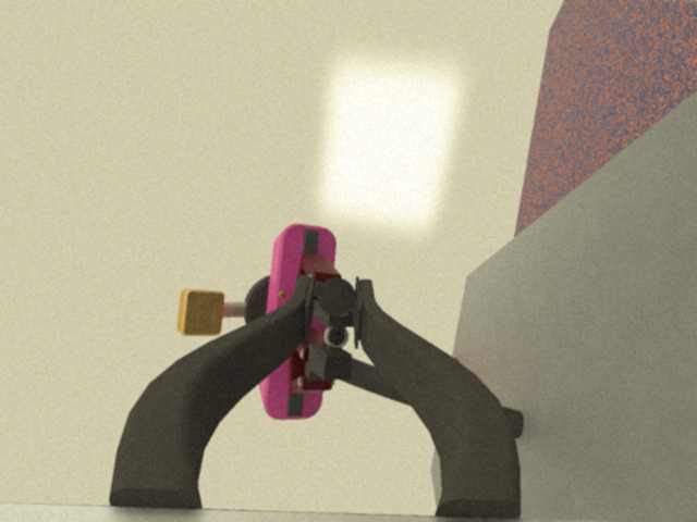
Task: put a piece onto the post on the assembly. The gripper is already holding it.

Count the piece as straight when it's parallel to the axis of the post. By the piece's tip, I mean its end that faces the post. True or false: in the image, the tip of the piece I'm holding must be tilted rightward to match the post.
False
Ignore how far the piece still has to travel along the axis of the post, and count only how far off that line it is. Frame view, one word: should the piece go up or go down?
down
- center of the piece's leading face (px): (338, 302)
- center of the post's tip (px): (337, 337)
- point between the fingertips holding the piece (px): (334, 292)
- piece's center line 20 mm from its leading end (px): (337, 299)
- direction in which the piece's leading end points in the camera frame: [-0.02, 0.16, 0.99]
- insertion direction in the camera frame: [-0.06, 0.16, 0.99]
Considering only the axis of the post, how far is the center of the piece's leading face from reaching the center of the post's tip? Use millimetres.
Unclear when looking along the axis: probably 1 to 18 mm. A side view would settle it.
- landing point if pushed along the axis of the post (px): (338, 302)
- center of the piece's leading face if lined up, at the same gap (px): (337, 338)
